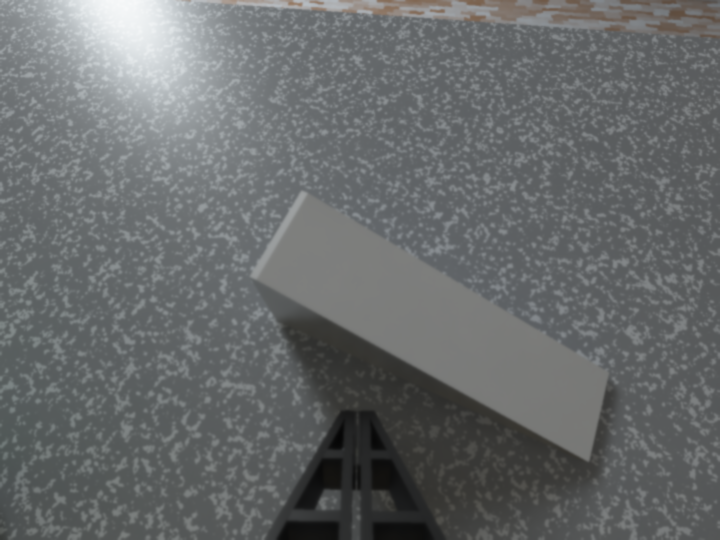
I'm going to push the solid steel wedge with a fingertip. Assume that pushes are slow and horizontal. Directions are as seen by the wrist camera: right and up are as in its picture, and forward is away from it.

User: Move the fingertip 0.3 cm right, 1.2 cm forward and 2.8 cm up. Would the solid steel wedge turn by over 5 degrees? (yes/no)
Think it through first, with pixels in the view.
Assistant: The push goes from (357, 422) to (366, 318).
In the view, it goes mostly up.
The center of mass is at (398, 316).
The push's line passes left of the center of mass.
Pushing up, left of the center of mass, turns it clockwise.
Answer: yes

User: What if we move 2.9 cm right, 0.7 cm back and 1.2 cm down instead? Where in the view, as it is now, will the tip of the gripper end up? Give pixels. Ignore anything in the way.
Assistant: (465, 476)

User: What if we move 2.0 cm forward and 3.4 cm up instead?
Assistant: (357, 295)

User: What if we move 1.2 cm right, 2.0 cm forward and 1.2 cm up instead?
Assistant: (393, 363)

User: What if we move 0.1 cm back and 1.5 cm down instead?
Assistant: (357, 478)
